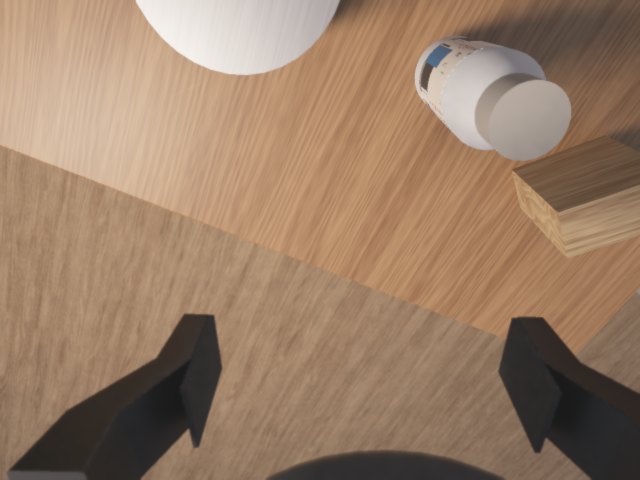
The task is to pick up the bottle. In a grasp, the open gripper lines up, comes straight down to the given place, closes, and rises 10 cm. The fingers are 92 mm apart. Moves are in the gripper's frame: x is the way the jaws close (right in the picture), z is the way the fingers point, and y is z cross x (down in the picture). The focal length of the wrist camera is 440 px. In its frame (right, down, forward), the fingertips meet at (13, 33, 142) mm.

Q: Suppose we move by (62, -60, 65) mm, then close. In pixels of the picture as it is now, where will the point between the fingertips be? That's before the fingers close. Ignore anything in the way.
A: (517, 109)

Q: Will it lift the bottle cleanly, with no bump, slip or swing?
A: Yes.

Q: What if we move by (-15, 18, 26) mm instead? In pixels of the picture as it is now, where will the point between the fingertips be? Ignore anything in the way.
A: (316, 333)
